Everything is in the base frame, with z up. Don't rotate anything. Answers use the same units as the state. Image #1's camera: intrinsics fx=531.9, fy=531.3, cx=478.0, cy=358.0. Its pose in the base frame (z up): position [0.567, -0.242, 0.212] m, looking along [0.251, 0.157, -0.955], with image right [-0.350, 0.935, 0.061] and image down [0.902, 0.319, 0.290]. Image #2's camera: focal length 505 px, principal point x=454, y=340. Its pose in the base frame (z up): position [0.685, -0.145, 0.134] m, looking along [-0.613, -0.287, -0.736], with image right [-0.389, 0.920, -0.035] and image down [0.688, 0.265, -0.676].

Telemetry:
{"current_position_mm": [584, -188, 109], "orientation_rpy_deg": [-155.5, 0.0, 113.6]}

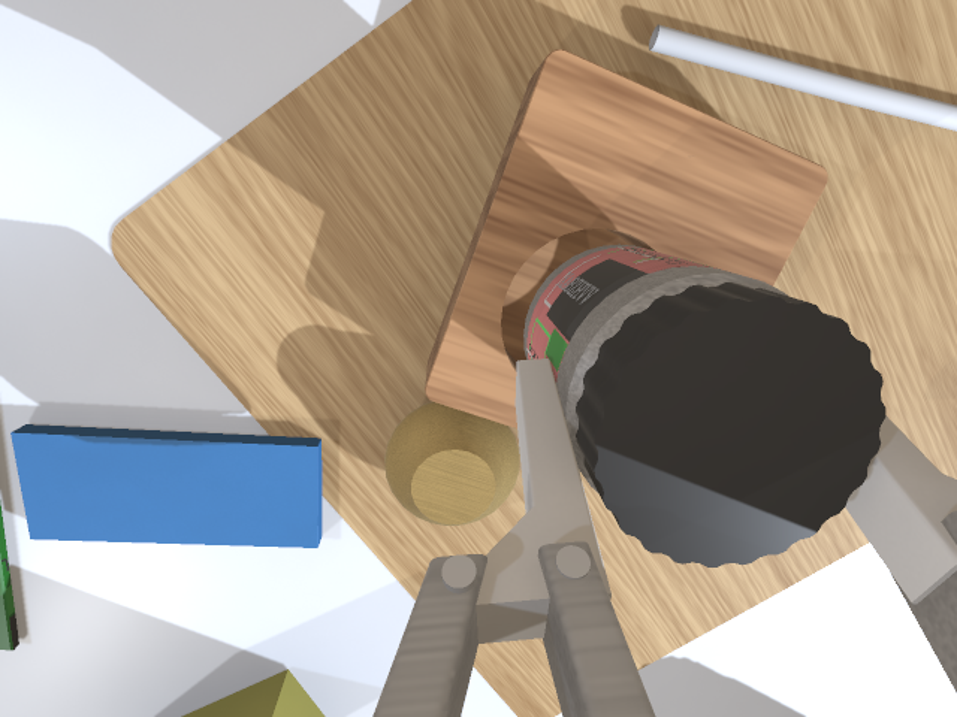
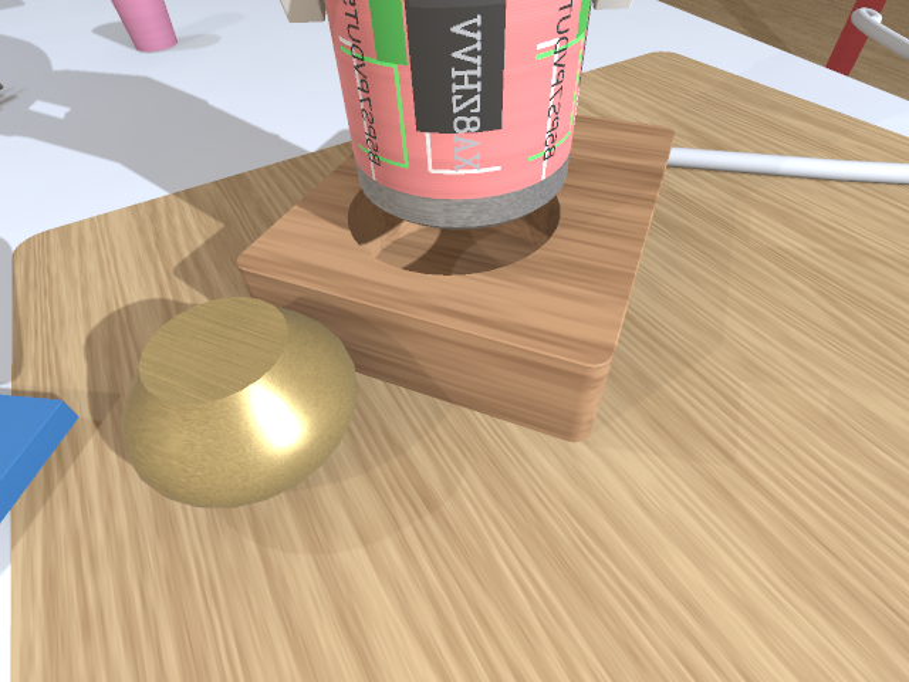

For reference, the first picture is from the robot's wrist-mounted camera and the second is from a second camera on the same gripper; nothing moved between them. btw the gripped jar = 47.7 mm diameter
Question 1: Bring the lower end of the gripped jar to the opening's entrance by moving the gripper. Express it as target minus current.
[0, -3, -9]

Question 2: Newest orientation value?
[-155.5, 0.0, 113.6]
